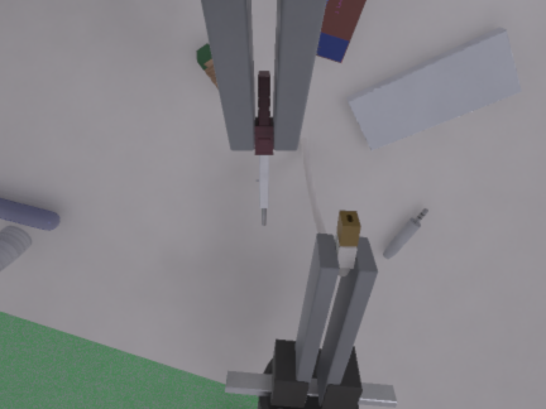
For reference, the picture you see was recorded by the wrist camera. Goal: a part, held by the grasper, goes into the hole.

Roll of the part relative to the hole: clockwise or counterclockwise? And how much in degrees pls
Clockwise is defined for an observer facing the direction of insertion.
Unclear from this view: probably between 11.0° clockwise and 33.0° counterclockwise. I'd look again from closer, or from another side.
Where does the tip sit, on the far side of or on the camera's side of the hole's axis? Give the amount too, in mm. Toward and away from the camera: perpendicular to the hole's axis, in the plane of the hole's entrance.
Camera's side, 10.7 mm
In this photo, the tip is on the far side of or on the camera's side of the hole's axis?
Camera's side
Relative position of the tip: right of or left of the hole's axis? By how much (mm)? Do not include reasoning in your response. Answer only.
Left, 32.7 mm
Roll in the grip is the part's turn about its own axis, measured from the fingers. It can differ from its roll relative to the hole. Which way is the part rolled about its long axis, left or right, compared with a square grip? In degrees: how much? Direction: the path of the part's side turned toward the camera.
Unclear from this view: probably between 14.0° left and 30.0° right. A closer look or another angle would help.
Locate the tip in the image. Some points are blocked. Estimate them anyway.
[264, 222]
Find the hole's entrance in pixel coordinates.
[349, 218]
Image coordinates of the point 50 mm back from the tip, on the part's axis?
[264, 97]
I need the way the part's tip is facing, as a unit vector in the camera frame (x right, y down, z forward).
[-0.01, 0.88, 0.48]
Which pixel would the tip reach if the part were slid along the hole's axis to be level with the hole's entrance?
[264, 227]
